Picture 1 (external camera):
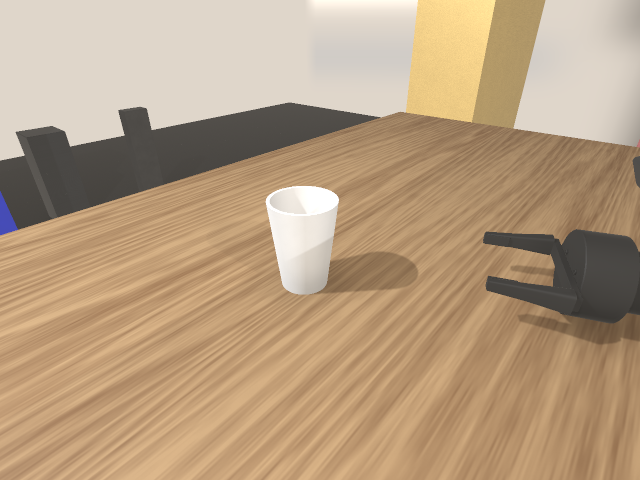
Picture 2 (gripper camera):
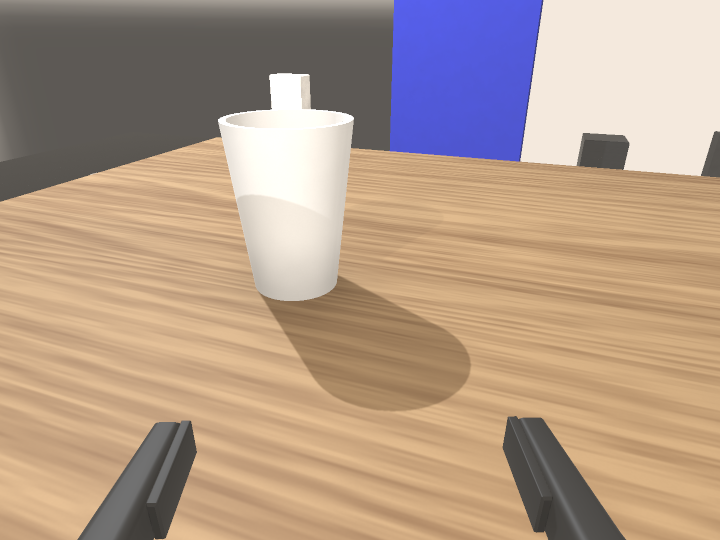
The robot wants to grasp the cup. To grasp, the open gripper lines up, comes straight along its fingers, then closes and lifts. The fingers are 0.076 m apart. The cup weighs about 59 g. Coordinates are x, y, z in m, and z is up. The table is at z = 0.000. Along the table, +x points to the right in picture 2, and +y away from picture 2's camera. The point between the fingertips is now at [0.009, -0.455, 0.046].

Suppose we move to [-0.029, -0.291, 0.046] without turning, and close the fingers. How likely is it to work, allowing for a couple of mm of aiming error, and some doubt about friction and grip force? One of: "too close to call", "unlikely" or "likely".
likely

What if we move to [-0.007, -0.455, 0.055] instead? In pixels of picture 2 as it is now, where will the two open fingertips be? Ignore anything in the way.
[120, 405] and [441, 402]
